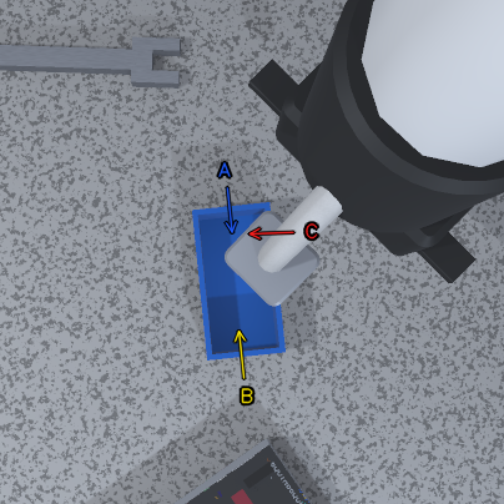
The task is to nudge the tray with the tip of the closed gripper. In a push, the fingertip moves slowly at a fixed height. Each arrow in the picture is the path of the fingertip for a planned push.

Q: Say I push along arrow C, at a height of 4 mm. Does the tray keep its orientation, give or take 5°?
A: No.
